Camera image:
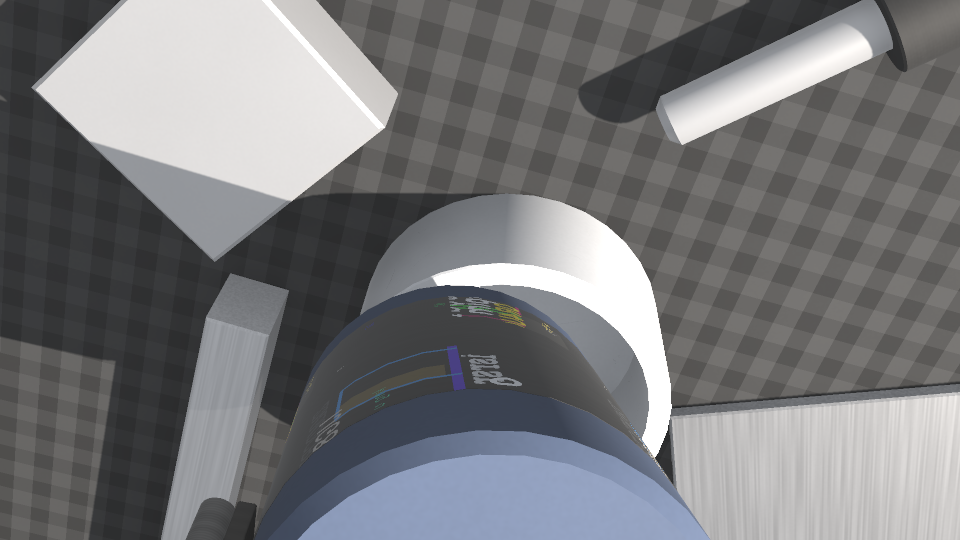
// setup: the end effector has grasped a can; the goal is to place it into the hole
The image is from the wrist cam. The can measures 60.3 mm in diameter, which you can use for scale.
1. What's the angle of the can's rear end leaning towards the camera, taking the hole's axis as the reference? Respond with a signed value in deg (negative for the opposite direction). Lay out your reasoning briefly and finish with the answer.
If it were straight, the can would be seen about 39° from end-on
It's seen about 20° from end-on
Its rear end leans 39 - 20 = 19° towards the camera, so its leading end points away from the camera
Final answer: 19

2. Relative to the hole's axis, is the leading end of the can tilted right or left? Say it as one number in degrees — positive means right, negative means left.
-6

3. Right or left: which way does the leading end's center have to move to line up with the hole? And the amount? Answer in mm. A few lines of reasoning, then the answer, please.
Leading end at (451, 432), hole at (504, 407)
Gap along the axis ≈ 32.2 mm
Pushed straight in, it lands at (463, 342)
Its miss has a component of 47.0 px left
Scale that way ≈ 4.35 px/mm
Offset = 47.0 / 4.35 = 10.8 mm
Final answer: right, 10.8 mm

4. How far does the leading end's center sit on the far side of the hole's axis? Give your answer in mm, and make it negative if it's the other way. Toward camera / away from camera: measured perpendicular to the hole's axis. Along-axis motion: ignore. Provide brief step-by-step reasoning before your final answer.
Leading end at (451, 432), hole at (504, 407)
Gap along the axis ≈ 32.2 mm
Pushed straight in, it lands at (463, 342)
Its miss has a component of 61.6 px towards the camera
Scale that way ≈ 3.55 px/mm
Offset = 61.6 / 3.55 = 17.4 mm
Final answer: -17.4
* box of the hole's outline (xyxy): [363, 285, 648, 514]
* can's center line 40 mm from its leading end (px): (463, 518)
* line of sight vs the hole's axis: 38°
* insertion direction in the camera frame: [0.06, -0.49, 0.87]
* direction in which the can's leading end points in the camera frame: [-0.08, -0.18, 0.98]
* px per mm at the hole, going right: 4.3
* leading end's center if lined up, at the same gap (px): (499, 503)
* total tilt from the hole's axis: 21°
